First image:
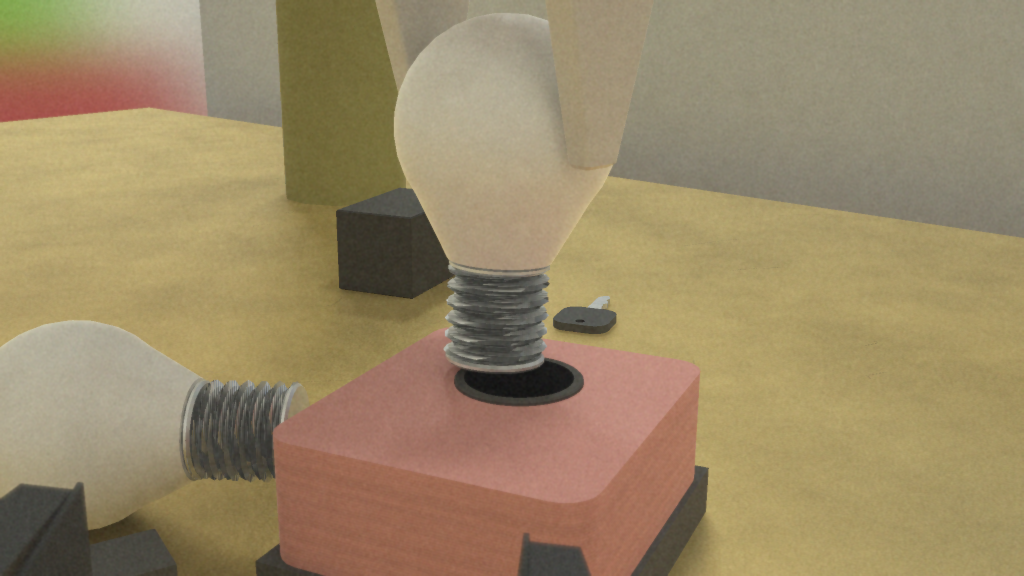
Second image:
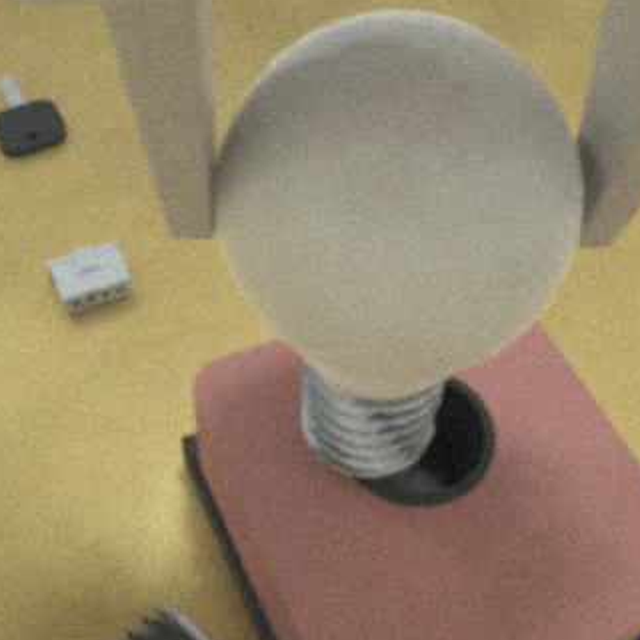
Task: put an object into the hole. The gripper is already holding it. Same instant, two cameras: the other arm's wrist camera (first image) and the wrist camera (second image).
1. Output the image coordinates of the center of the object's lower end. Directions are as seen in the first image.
(494, 359)
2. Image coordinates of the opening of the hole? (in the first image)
(519, 376)
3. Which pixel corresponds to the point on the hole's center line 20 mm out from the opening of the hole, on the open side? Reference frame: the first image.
(519, 298)
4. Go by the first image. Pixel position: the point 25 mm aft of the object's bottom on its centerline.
(499, 262)
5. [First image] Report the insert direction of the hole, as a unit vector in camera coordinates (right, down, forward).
[-0.01, 0.96, 0.28]
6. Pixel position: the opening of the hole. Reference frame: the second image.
(417, 431)
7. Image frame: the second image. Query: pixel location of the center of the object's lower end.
(366, 424)
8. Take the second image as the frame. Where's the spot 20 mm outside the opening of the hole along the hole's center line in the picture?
(434, 375)
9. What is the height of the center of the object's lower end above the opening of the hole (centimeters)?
0.15
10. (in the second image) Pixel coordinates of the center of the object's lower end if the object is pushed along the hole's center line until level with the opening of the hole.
(366, 428)
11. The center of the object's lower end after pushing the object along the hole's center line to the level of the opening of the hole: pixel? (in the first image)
(494, 365)
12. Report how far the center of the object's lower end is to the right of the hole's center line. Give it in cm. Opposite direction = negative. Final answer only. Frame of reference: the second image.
-0.98
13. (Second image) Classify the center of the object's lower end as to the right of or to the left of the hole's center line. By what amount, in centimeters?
0.98 cm left
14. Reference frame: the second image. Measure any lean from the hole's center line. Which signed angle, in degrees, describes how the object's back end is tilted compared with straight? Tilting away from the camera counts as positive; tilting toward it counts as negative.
+4°
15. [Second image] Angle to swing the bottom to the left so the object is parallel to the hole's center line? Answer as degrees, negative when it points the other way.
2
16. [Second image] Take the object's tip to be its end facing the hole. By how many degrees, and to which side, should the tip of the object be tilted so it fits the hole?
2° to the left
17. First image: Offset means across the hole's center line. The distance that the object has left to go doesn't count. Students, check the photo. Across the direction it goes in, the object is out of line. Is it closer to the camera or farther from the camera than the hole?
Farther
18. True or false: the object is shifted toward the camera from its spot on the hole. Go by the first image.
False
